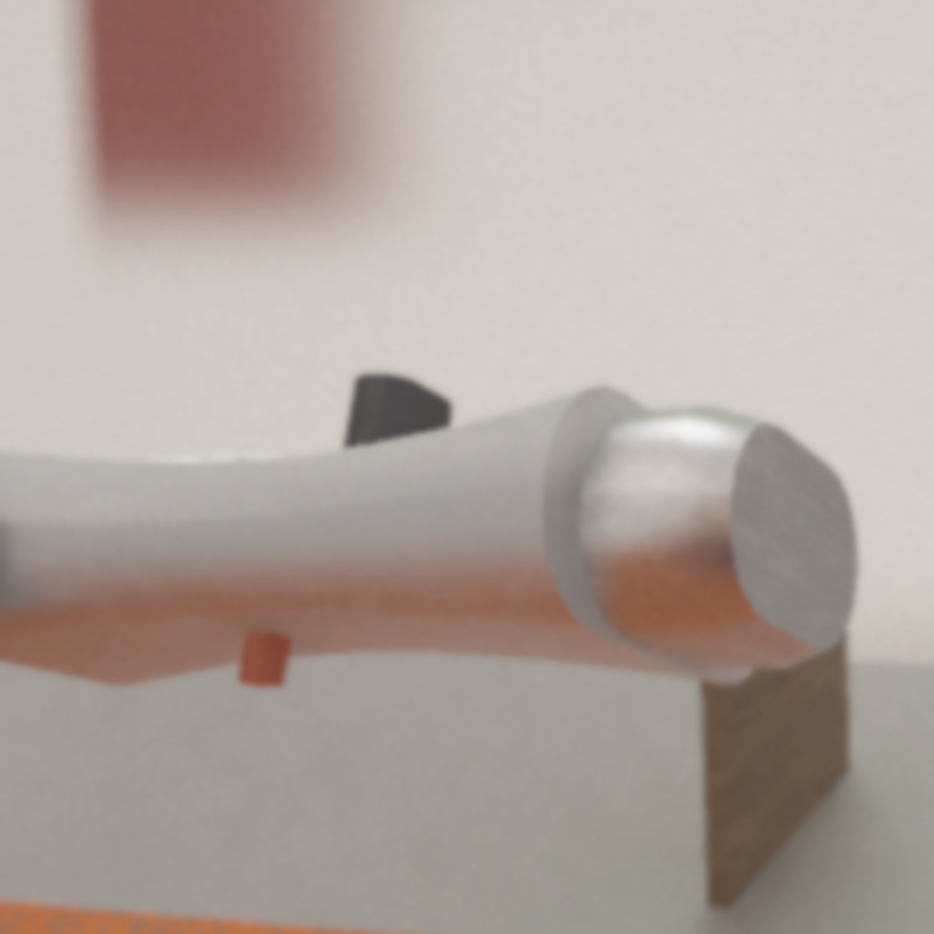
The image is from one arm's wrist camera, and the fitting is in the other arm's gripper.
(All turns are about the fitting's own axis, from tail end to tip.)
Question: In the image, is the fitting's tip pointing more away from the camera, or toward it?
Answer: toward
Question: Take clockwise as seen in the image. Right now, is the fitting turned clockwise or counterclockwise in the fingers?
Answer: clockwise
